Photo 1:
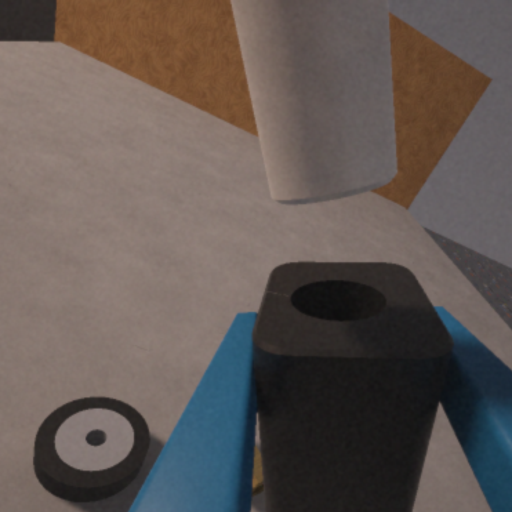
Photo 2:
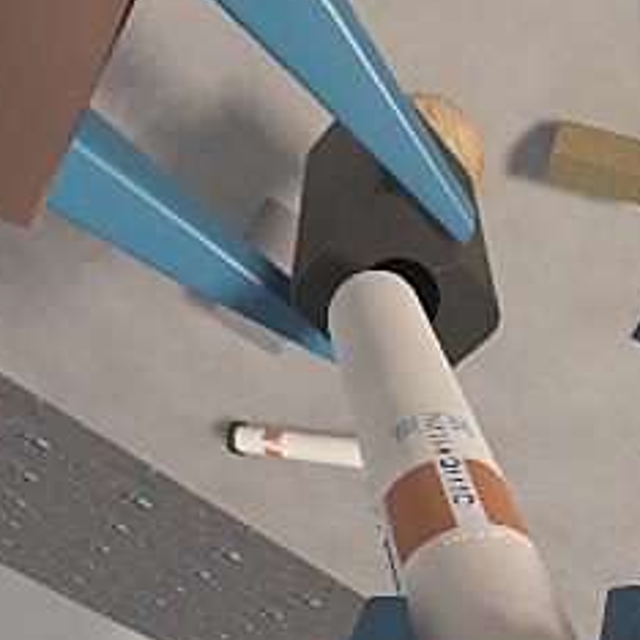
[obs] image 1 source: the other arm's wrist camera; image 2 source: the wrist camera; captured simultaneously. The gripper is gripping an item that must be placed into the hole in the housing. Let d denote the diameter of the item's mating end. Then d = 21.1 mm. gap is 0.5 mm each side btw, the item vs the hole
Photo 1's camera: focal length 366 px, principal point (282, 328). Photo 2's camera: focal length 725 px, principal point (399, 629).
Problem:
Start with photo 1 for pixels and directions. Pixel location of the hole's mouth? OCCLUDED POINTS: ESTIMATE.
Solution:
(337, 298)

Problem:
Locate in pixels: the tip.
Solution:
(333, 190)

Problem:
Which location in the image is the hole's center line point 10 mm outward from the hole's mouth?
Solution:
(340, 256)

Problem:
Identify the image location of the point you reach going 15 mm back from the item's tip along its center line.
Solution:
(319, 87)

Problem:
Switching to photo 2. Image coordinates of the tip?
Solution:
(373, 317)

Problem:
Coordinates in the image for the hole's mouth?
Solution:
(397, 300)

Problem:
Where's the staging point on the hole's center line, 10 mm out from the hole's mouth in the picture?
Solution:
(398, 321)

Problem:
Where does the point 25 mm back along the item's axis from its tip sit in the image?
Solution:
(392, 369)

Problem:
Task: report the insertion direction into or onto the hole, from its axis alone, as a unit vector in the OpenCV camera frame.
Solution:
[-0.03, -0.79, 0.61]

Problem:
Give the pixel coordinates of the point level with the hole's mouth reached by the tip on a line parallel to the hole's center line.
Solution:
(373, 261)

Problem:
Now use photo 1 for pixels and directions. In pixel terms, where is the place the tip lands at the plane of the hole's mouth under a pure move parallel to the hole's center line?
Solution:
(327, 321)

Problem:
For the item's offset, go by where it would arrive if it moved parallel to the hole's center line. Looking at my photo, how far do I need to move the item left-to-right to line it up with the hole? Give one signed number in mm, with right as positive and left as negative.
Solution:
+2.0 mm

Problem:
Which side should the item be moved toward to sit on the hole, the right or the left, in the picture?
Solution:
right

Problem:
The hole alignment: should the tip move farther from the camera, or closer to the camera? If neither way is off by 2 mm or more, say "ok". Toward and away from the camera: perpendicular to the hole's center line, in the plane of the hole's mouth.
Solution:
Farther

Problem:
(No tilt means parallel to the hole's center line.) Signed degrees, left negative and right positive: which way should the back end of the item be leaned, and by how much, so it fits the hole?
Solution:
+10°

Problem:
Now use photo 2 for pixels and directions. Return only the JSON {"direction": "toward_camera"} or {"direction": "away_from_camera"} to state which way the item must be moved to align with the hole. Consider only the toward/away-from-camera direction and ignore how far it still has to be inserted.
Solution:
{"direction": "away_from_camera"}
